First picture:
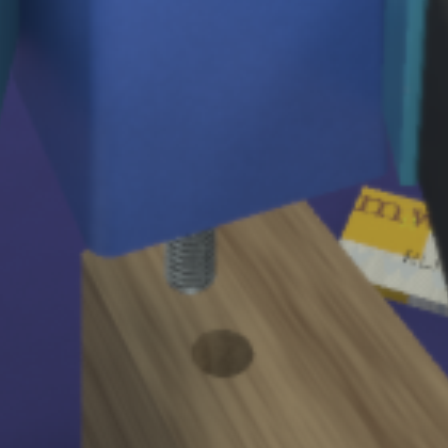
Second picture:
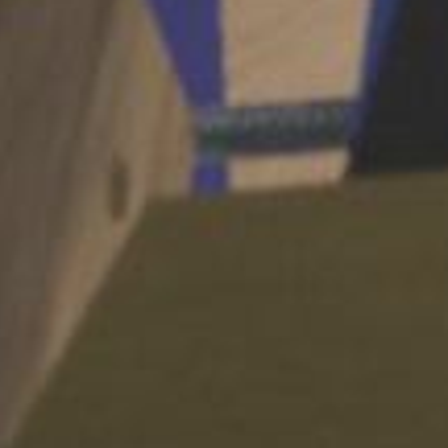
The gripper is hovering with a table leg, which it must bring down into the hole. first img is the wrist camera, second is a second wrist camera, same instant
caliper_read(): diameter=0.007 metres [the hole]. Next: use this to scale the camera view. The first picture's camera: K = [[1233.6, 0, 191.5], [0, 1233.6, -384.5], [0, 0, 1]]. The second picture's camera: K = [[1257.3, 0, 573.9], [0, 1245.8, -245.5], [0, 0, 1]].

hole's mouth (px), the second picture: (119, 186)
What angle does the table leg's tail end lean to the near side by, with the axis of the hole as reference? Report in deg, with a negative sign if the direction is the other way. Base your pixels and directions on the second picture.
4
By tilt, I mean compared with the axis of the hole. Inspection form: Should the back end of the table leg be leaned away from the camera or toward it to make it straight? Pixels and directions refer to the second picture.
The back end should be leaned 4° away from the camera.
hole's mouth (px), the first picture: (222, 352)
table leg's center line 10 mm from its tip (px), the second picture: (294, 128)
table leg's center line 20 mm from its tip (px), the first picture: (190, 121)
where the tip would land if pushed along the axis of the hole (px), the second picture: (118, 144)
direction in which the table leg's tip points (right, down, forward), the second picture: [-1.00, 0.09, 0.03]
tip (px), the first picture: (190, 274)
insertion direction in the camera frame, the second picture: [-0.99, 0.10, -0.04]
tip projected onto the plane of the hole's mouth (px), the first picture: (189, 338)
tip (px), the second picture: (198, 136)
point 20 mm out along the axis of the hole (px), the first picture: (225, 193)
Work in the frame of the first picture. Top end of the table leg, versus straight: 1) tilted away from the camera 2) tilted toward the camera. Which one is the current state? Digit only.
2
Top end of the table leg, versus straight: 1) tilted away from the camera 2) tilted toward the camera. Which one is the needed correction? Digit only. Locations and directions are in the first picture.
1
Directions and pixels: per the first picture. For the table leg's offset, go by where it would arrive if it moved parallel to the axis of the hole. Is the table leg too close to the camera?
No.
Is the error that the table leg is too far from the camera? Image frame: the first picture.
Yes
